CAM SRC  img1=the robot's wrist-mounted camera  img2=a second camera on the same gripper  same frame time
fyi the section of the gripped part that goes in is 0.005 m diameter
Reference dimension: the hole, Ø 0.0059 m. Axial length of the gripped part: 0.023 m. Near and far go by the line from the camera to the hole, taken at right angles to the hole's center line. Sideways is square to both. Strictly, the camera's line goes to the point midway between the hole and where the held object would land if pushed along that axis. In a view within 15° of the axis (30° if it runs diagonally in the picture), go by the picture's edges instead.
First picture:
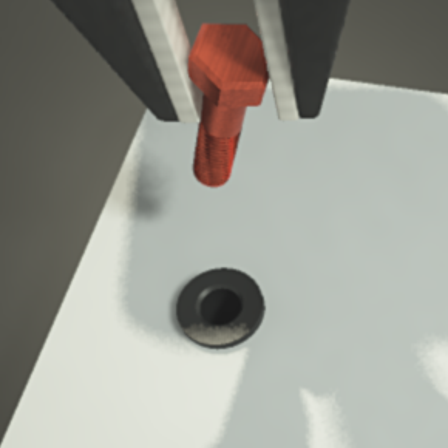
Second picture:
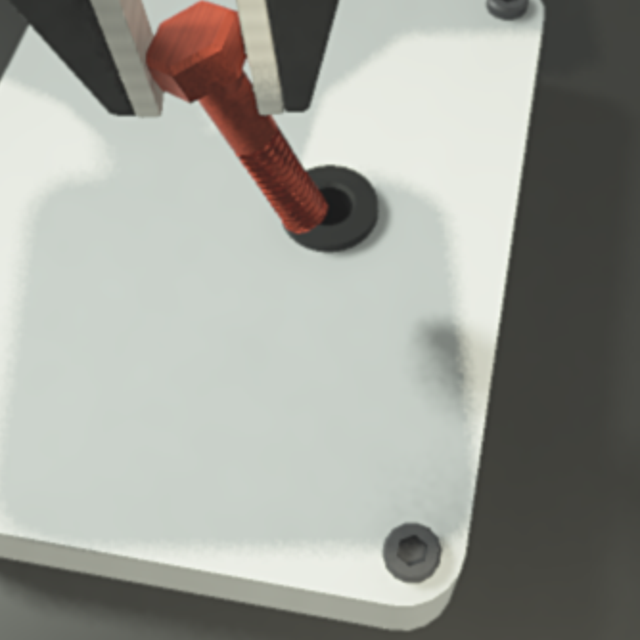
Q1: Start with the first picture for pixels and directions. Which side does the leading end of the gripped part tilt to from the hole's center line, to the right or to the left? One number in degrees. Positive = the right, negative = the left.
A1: -15
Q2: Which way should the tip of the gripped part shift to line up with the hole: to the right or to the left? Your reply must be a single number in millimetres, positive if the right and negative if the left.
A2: -6.1
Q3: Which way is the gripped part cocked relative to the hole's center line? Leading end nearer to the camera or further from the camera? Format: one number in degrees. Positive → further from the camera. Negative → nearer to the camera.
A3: 14
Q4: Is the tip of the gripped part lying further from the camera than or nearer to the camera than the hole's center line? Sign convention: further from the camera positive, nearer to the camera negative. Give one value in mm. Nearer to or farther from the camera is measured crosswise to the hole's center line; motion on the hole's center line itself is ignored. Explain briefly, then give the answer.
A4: The first picture: leading end at x=211, y=171, hole at x=219, y=304
The second picture: leading end at x=306, y=215, hole at x=328, y=203
Let g be the gap along the axis, d the offset away from the first picture's camera, and s the offset to the right in the first picture
s ≈ 6.1 mm
In the first picture it looks 16.1 mm out along the axis: 0.51 g + 0.86 d - 0.05 s = 16.1
In the second picture it looks -0.9 mm out along the axis: 0.61 g - 0.75 d - 0.24 s = -0.9
Solving: g = 14.1 mm, d = 10.7 mm
Final answer: 10.7
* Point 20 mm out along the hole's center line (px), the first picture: x=179, y=224
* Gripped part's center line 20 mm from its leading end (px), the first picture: x=231, y=70
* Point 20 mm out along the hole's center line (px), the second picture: x=314, y=83
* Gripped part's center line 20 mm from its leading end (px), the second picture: x=203, y=59
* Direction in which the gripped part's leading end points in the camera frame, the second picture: [0.34, 0.48, 0.81]
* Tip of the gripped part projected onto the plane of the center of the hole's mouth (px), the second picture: x=317, y=287
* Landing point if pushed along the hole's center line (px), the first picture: x=234, y=232
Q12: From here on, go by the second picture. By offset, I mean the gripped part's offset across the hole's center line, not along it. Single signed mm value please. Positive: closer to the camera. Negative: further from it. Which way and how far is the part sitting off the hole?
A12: 12.0
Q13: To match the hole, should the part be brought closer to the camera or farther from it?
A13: Farther
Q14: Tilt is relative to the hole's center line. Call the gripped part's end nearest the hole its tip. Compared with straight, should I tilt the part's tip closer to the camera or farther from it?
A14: Farther from the camera.
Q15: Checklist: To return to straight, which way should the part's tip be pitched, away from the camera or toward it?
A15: The tip should be pitched 9° away from the camera.
